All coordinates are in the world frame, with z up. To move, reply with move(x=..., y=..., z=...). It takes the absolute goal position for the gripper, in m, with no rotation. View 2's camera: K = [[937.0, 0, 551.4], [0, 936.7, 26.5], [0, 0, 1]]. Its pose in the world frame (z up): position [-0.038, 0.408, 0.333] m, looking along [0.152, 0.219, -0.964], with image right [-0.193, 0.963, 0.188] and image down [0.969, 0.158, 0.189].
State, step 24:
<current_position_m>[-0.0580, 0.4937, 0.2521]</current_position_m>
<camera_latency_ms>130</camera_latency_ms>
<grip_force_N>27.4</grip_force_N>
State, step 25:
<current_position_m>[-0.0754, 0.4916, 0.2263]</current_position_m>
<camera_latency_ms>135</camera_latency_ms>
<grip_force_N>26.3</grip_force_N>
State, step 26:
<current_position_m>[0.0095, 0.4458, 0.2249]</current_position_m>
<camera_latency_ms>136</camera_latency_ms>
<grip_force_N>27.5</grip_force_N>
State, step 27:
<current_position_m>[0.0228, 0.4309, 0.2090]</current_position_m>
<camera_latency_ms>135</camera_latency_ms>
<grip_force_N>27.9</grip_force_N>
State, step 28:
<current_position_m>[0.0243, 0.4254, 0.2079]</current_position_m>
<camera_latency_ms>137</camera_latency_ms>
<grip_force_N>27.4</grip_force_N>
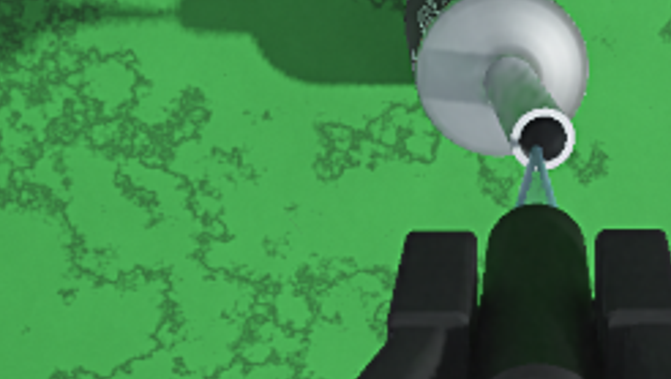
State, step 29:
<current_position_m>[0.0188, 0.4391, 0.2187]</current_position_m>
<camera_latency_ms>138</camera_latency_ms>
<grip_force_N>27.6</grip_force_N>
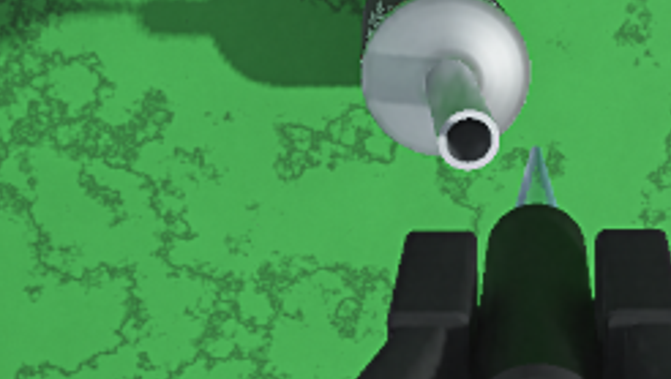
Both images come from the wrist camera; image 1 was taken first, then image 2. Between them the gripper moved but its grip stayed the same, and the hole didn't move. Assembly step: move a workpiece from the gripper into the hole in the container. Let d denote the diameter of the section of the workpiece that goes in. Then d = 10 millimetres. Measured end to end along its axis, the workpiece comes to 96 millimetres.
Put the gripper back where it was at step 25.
move(x=-0.0754, y=0.4916, z=0.2263)
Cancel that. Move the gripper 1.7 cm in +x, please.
move(x=0.0358, y=0.4391, z=0.2187)
